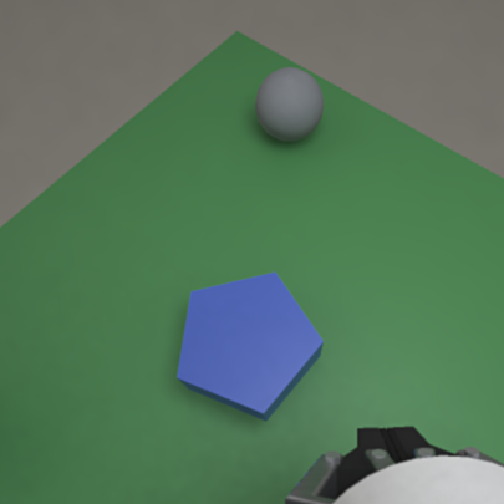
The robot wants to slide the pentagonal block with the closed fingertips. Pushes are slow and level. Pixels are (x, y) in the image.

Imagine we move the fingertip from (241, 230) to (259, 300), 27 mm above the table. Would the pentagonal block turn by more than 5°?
Yes
